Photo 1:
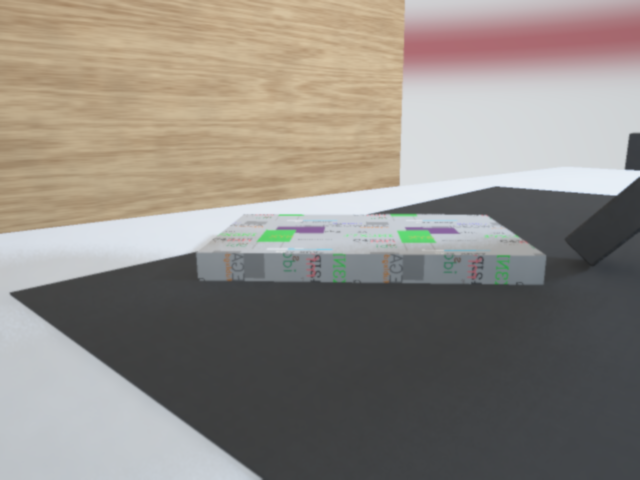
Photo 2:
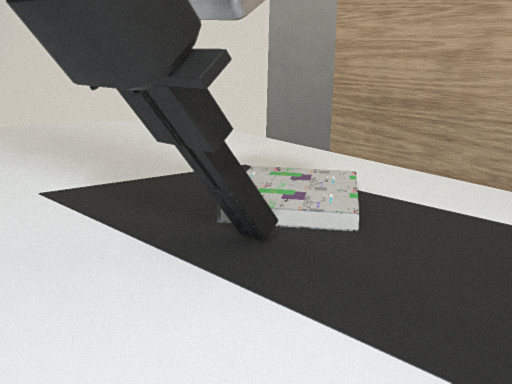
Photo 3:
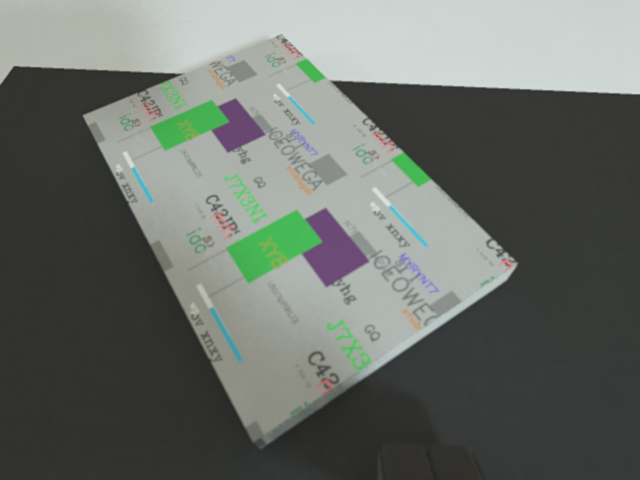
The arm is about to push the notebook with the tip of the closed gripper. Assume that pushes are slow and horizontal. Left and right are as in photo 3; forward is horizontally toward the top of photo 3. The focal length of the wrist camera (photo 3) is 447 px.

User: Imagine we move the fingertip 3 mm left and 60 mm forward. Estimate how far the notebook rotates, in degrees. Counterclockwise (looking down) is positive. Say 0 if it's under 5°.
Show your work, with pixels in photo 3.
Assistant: The push goes from [423, 474] to [388, 255].
In photo 3, it goes mostly up.
The center of mass is at [273, 190].
The push's line passes right of the center of mass.
Pushing up, right of the center of mass, turns it counterclockwise.
Answer: 11
